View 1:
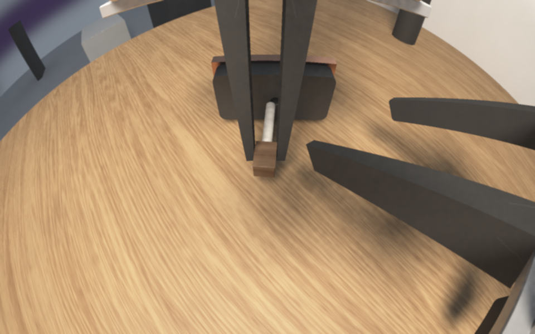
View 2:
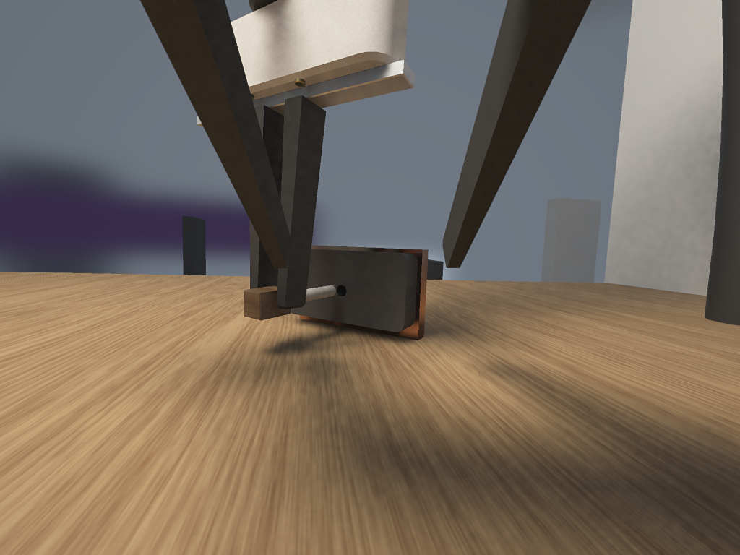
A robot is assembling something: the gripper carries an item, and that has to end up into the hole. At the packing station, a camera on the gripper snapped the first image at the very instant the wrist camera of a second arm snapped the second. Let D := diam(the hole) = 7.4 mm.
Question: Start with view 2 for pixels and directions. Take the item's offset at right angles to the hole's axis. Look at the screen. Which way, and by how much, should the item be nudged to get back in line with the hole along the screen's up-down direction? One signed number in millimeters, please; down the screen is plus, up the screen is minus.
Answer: +1 mm
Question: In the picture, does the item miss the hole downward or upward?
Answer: It misses upward in the picture.
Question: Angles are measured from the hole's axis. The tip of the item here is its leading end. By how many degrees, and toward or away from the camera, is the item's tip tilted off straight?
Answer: 5.0 degrees, toward the camera.
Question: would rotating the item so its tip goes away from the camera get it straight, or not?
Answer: yes
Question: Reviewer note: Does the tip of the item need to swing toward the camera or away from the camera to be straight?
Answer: The tip needs to swing 5.0° away from the camera.
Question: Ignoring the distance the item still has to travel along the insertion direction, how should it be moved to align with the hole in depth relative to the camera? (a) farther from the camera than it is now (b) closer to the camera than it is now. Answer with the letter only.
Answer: b
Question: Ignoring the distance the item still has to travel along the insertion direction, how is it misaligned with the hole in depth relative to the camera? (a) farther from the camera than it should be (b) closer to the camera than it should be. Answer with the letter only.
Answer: a
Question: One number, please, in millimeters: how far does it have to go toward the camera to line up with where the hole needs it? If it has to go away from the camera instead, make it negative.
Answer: +3 mm
